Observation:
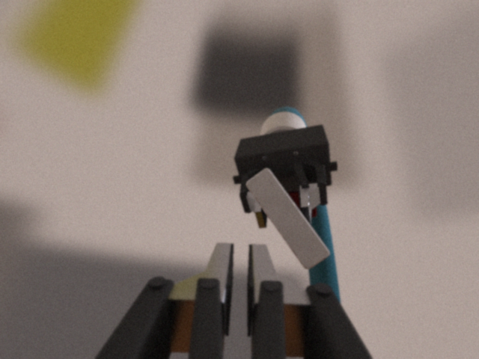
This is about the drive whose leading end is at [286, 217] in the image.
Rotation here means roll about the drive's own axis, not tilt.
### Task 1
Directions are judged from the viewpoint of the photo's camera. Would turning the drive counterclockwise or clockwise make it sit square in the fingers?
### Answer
clockwise
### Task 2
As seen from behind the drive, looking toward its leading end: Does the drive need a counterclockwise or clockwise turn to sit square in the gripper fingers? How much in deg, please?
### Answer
counterclockwise, 29 degrees
